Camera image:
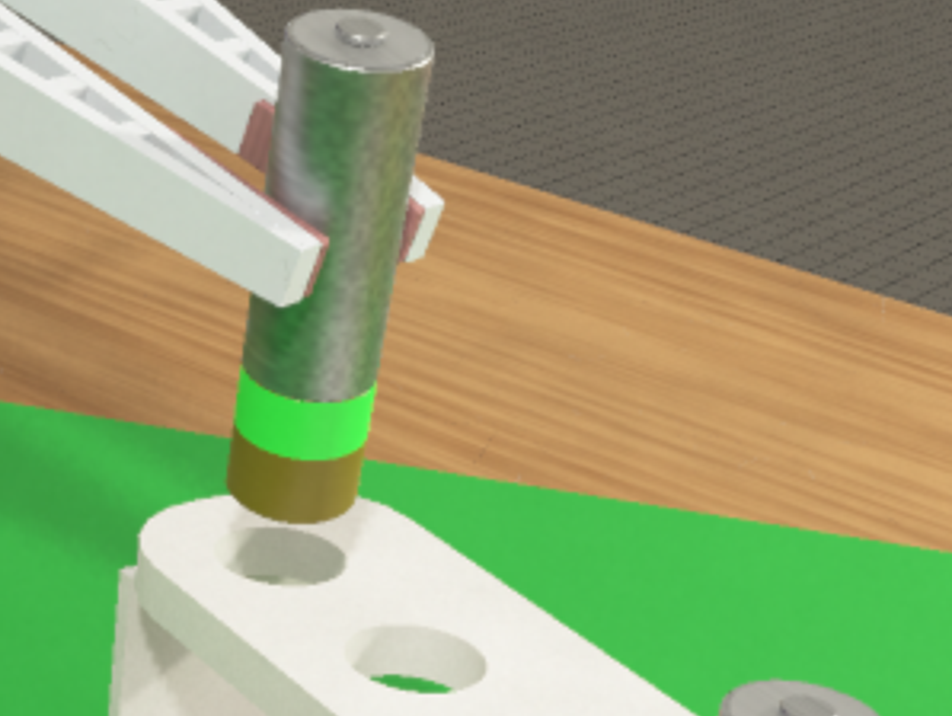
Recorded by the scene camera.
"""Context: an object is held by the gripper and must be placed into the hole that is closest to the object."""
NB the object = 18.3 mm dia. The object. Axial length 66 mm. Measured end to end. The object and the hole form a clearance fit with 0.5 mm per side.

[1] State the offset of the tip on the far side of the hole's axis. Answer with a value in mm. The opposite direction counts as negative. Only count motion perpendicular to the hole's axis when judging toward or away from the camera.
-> -4
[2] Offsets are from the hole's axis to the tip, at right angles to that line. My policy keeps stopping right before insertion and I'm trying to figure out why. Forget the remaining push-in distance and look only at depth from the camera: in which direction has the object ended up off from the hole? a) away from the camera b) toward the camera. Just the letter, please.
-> b
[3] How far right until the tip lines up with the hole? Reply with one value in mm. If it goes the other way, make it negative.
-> 0
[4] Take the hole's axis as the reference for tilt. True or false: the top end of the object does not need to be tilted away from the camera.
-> False
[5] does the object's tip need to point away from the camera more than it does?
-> no
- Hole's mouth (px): (280, 555)
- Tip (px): (290, 489)
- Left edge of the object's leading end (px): (225, 479)
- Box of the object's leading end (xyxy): [225, 453, 356, 526]
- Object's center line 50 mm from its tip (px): (342, 152)
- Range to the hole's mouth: 33.9 cm
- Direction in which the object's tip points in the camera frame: [-0.10, 0.76, 0.64]
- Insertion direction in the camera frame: [-0.09, 0.85, 0.52]
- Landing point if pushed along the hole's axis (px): (281, 569)
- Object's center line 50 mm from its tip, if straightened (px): (333, 130)
